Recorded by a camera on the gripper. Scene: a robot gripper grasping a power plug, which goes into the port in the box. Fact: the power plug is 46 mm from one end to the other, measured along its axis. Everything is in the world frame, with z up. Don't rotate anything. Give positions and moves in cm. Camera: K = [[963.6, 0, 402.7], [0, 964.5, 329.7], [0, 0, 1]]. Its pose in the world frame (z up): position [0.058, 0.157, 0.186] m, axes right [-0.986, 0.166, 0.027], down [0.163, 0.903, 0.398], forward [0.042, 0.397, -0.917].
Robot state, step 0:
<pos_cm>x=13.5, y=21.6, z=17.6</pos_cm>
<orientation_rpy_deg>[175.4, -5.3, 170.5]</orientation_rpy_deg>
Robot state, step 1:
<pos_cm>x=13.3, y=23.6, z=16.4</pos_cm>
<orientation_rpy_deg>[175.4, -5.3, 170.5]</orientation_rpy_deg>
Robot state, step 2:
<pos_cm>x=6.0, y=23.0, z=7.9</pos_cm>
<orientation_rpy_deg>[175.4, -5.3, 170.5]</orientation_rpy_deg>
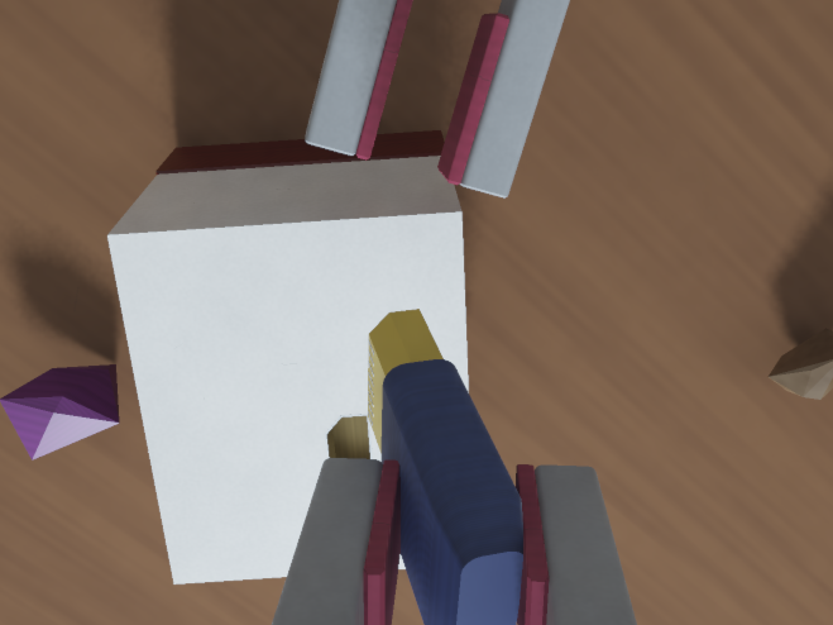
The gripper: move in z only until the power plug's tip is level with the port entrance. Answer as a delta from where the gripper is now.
x=0.0, y=0.0, z=-3.0

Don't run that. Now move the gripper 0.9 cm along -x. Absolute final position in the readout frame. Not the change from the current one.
x=5.1, y=23.0, z=7.9

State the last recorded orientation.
[175.4, -5.3, 170.5]
